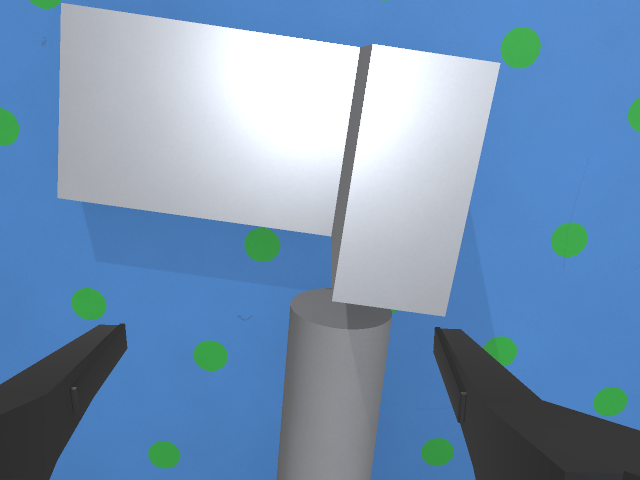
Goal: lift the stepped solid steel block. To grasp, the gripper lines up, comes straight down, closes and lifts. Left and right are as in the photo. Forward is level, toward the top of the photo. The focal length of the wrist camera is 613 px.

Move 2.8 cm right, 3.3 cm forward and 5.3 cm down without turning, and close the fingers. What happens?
It's held firmly, and lifts cleanly.
